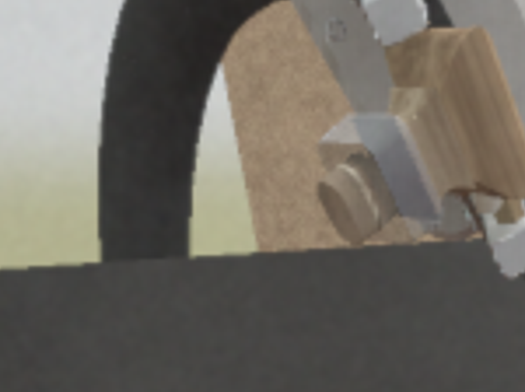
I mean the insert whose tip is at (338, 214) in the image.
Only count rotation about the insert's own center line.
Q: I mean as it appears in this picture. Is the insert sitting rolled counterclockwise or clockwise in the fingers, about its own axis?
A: Clockwise
